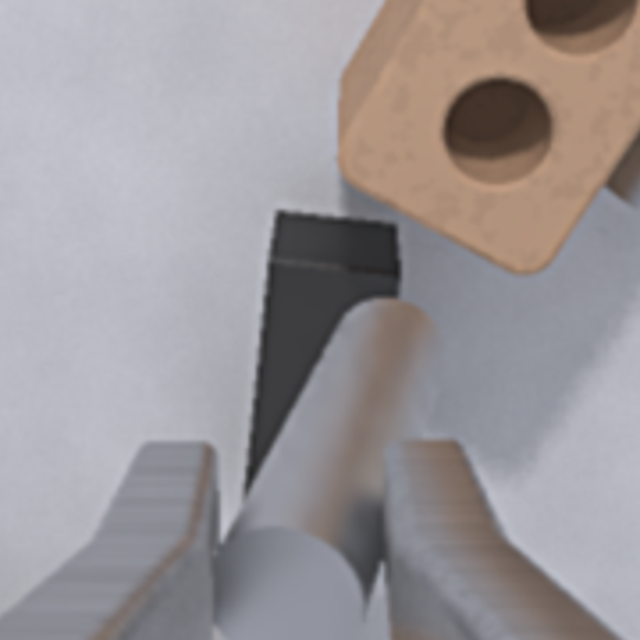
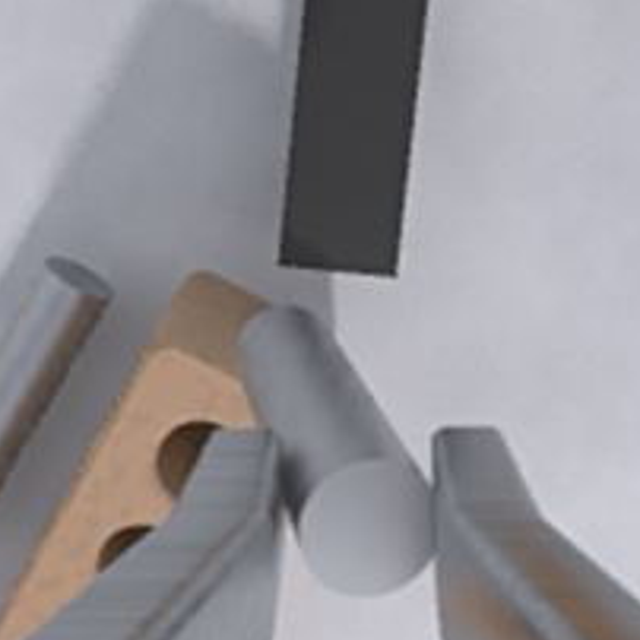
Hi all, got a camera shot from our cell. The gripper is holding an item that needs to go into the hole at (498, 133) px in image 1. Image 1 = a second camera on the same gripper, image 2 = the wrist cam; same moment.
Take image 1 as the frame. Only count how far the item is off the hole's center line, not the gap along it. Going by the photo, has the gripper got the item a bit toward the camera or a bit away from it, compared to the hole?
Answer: A bit away from the camera, 20.9 mm.

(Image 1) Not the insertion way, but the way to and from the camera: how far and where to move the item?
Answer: 20.9 mm closer to the camera

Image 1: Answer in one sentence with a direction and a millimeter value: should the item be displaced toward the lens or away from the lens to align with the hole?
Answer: It should be displaced 20.9 mm toward the lens.

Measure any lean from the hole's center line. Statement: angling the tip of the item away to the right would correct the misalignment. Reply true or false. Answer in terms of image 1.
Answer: false

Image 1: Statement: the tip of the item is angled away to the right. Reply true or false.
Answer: true

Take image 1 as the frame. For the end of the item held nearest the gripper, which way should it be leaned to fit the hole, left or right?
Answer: right

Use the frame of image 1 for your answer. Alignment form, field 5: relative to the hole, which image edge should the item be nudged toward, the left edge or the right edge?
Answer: Right edge
